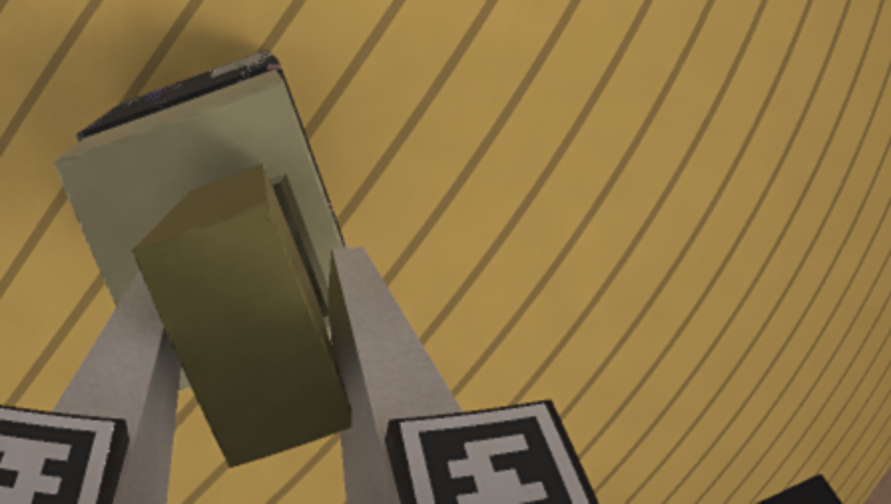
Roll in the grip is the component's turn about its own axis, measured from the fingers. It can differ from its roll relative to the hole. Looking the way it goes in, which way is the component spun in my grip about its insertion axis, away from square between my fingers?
Counterclockwise
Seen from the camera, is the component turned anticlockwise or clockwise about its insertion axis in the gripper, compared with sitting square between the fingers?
Anticlockwise
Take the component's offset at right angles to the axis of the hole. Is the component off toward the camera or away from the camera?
toward the camera
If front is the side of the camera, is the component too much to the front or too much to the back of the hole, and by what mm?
Too much to the front, 8 mm.
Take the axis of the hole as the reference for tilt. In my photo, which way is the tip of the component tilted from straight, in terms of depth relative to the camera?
Away from the camera
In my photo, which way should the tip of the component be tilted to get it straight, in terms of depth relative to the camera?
Toward the camera
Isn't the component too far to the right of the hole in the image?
No
